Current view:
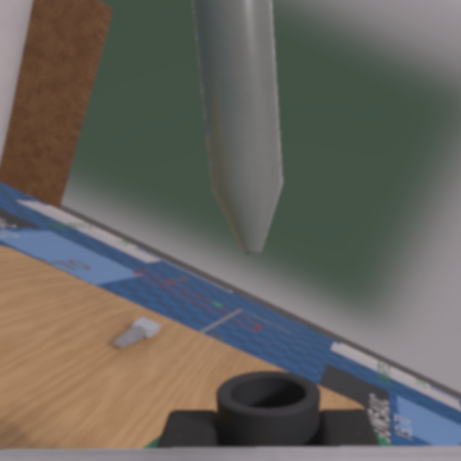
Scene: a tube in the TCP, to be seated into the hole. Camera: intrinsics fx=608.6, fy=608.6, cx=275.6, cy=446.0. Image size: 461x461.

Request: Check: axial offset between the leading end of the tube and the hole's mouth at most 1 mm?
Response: No
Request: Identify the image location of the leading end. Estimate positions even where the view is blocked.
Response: (252, 252)
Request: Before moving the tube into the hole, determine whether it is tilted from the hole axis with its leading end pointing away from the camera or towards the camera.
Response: Towards
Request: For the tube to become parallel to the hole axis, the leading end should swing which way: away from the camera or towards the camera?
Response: Away
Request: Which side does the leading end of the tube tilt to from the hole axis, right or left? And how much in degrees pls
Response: Right, 4 degrees
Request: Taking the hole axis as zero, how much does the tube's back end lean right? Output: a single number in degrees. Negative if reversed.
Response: -4
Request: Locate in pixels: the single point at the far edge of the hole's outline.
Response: (267, 375)
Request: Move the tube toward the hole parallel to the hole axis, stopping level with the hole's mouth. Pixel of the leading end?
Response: (255, 404)
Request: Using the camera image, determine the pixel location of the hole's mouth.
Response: (268, 390)
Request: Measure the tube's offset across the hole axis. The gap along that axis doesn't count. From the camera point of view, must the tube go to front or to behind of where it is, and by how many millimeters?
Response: To behind, 5.8 mm
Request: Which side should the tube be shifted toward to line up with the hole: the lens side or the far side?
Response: the far side
